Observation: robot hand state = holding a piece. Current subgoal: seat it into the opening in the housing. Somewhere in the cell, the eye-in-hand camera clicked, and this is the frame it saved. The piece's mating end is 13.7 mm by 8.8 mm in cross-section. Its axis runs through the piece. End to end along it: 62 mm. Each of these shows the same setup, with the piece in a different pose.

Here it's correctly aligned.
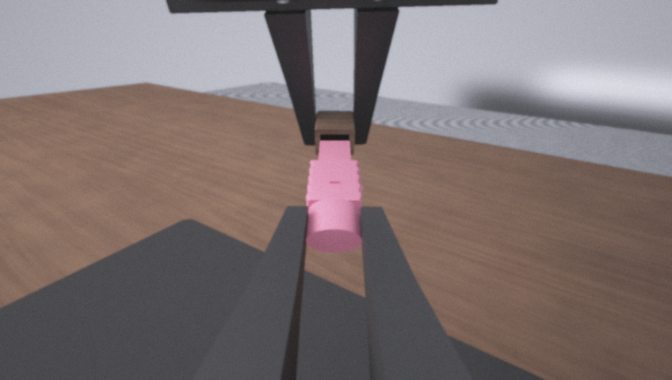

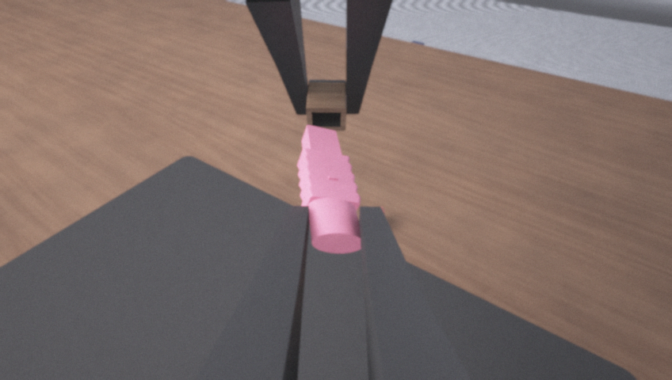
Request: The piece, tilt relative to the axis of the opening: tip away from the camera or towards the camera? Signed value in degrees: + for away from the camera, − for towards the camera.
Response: 8

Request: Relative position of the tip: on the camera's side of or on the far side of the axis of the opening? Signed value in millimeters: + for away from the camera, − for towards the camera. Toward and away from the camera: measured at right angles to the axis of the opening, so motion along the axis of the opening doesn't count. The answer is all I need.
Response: -2.0

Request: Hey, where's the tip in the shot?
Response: (318, 135)

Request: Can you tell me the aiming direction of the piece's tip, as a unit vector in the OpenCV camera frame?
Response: [-0.13, -0.69, 0.71]

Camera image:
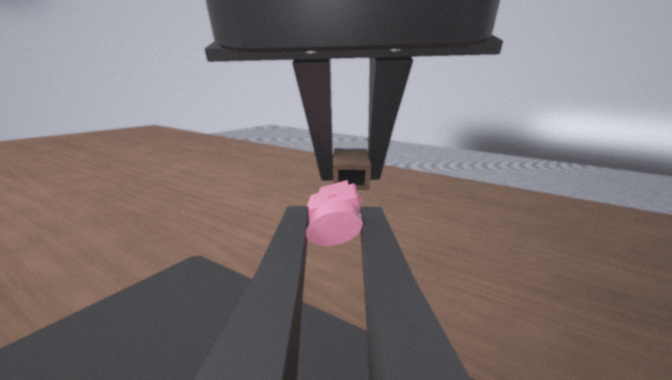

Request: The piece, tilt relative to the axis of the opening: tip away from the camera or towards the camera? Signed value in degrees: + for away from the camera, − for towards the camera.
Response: 19

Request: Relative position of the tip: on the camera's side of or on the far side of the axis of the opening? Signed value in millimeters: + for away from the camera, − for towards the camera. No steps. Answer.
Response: 2.9

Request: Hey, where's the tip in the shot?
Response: (336, 192)

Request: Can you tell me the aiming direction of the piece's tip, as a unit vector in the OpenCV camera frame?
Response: [0.02, -0.18, 0.98]

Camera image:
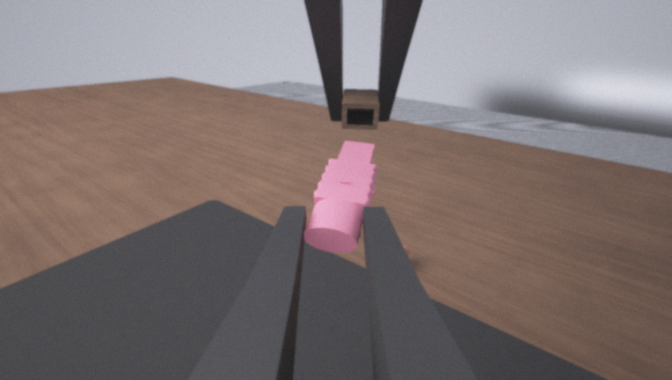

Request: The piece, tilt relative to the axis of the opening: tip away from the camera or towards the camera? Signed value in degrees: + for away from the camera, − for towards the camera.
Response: 1

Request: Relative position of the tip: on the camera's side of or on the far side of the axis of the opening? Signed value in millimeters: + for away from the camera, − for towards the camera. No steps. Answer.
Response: 5.3

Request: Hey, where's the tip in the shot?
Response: (359, 150)

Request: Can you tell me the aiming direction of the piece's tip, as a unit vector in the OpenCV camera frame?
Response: [0.22, -0.57, 0.79]

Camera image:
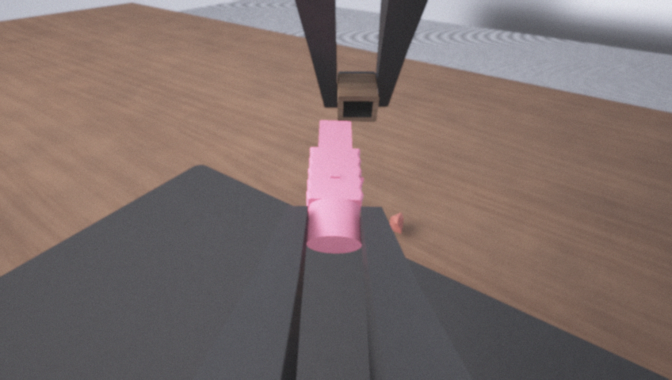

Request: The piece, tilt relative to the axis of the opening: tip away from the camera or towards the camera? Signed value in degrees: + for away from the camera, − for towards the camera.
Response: 0

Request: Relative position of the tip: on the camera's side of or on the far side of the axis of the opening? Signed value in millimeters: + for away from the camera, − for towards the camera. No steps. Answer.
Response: 0.3

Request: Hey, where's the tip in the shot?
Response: (335, 128)

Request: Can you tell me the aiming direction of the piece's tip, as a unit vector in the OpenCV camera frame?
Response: [0.01, -0.75, 0.66]

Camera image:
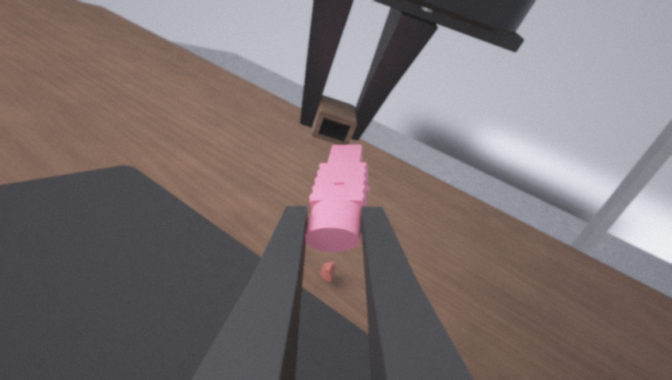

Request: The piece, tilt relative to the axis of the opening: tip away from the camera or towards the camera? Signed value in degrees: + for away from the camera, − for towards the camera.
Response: 3

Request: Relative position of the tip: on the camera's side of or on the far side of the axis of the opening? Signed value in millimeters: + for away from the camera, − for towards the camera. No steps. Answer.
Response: 6.4

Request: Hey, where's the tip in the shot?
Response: (347, 153)

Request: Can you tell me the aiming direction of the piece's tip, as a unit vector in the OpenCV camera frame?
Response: [0.12, -0.55, 0.83]

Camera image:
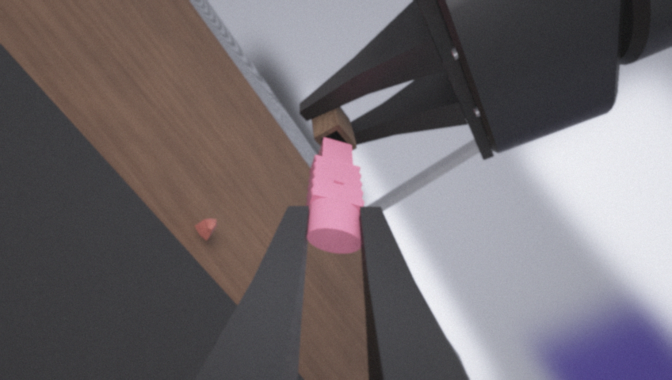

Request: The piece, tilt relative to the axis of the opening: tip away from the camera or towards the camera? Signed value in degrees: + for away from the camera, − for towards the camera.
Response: 15

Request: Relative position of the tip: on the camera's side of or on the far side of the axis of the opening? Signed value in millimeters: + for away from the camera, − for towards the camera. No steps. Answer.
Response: -2.6

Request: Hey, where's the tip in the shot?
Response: (335, 148)

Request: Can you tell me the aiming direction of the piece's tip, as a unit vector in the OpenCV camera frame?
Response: [0.01, -0.59, 0.81]

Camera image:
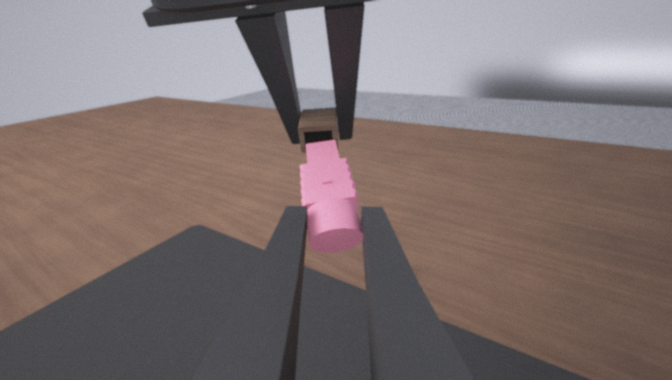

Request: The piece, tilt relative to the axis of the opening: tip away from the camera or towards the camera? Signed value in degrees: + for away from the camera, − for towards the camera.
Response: 1

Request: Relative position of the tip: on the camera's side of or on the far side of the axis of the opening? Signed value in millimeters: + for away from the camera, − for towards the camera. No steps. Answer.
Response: -0.2

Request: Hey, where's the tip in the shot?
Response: (321, 149)

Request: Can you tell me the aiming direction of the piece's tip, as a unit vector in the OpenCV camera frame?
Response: [-0.10, -0.58, 0.81]
